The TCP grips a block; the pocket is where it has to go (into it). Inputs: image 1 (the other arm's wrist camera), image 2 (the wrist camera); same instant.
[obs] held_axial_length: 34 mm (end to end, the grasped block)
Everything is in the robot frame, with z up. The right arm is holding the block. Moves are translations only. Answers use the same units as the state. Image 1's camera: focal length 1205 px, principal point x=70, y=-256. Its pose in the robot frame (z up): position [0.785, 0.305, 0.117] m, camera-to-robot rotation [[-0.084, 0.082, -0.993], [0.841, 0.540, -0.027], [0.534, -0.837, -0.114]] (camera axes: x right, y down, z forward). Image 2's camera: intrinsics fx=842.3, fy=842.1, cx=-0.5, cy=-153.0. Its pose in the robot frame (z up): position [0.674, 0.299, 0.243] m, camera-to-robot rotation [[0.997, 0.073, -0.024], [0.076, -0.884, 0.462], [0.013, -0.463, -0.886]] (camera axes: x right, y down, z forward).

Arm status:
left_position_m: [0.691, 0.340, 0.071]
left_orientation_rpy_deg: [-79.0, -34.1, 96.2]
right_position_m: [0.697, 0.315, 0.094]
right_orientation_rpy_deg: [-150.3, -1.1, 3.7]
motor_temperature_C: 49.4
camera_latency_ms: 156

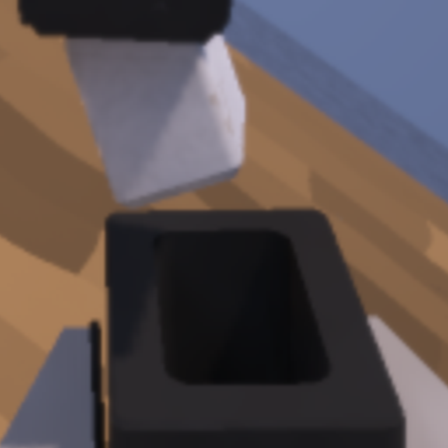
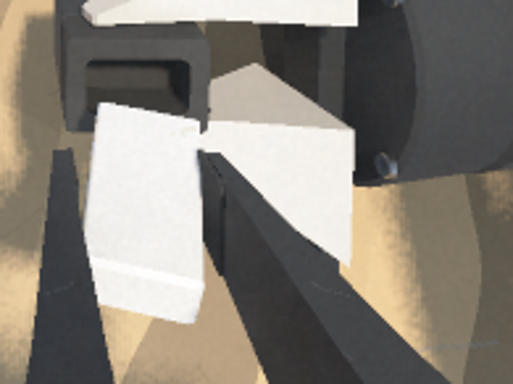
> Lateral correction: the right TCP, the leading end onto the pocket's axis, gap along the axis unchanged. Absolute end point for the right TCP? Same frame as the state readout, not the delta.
[0.697, 0.318, 0.096]

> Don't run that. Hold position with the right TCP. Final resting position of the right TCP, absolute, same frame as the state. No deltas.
[0.697, 0.315, 0.094]
